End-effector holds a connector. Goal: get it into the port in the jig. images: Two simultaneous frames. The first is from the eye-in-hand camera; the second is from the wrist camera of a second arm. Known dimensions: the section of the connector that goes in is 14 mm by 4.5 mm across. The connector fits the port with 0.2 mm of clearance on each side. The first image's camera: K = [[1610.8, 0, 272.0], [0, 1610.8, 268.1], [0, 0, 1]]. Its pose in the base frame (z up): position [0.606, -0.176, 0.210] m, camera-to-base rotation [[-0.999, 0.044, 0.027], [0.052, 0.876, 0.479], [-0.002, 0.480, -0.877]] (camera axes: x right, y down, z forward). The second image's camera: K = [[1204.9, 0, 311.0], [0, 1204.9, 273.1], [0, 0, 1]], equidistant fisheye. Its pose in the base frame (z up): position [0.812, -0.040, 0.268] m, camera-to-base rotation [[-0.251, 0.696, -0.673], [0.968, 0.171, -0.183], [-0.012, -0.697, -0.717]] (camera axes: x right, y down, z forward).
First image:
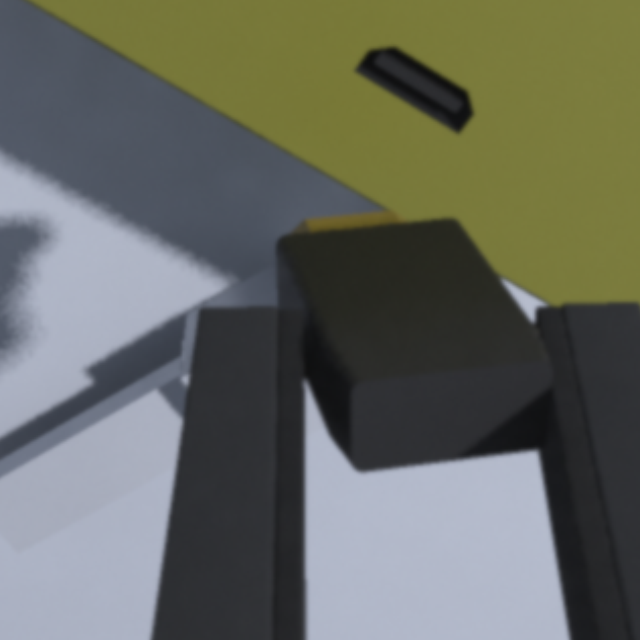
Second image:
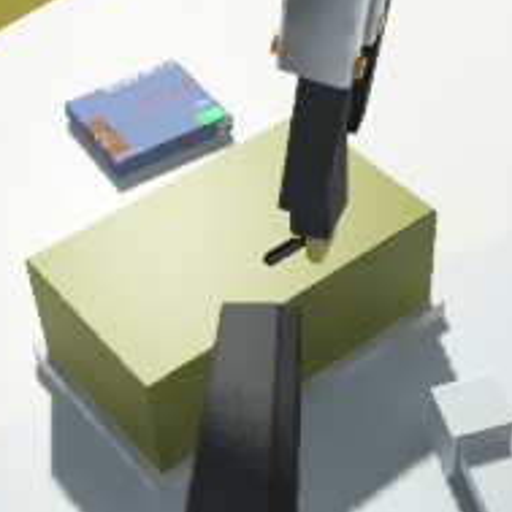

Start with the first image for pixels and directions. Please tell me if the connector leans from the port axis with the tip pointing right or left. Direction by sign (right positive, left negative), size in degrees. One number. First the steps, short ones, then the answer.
Tip at (348, 232)
30 mm back along its center line: (421, 362)
If it were straight, that would be at (361, 381)
The difference has a component of 61.9 px right
At about 10.8 px/mm, that's 61.9 / 10.8 = 5.7 mm
Its back end leans asin(5.7 / 30) = 11° that way, so its tip points left
So: -11
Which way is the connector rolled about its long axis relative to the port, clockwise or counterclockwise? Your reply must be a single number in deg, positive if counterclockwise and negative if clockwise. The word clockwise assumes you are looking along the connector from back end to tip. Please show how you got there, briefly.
Across its tip, its midline runs from (285, 238) to (410, 226)
Matched to the port, that would run from (295, 204) to (400, 259)
So it's rolled about 34° counterclockwise
So: 34
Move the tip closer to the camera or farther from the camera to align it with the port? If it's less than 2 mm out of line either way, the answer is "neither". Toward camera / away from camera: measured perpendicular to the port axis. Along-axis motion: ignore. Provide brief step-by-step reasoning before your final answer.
The first image: tip at (348, 232), port at (419, 86)
The second image: tip at (320, 248), port at (285, 249)
Let g be the gap along the axis, d the offset away from the first image's camera, and s the offset to the right in the first image
s ≈ -9.9 mm
In the first image it looks 13.9 mm out along the axis: 0.39 g + 0.92 d + 0.07 s = 13.9
In the second image it looks -0.1 mm out along the axis: 0.71 g - 0.13 d + 0.69 s = -0.1
Solving: g = 11.5 mm, d = 11.0 mm
So: Closer
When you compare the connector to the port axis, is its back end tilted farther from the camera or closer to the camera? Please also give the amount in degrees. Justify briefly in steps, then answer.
If it were straight, the connector would be seen about 28° from end-on
It's seen about 27° from end-on
Its back end leans 28 - 27 = 1° closer to the camera, so its tip points farther from the camera
So: Closer, 1 deg
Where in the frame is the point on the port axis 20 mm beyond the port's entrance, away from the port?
(434, 161)
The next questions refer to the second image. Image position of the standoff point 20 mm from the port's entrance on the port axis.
(282, 194)
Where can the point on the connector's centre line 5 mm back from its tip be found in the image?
(320, 232)
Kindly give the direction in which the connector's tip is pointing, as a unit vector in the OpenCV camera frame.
[0.01, 0.82, 0.57]
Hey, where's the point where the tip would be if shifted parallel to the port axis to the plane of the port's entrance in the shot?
(320, 280)
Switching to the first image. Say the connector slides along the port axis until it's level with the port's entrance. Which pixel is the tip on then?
(344, 186)
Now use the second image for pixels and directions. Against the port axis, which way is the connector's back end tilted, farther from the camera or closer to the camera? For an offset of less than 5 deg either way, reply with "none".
Farther
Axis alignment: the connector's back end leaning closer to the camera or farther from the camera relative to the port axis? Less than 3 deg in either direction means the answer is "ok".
Farther
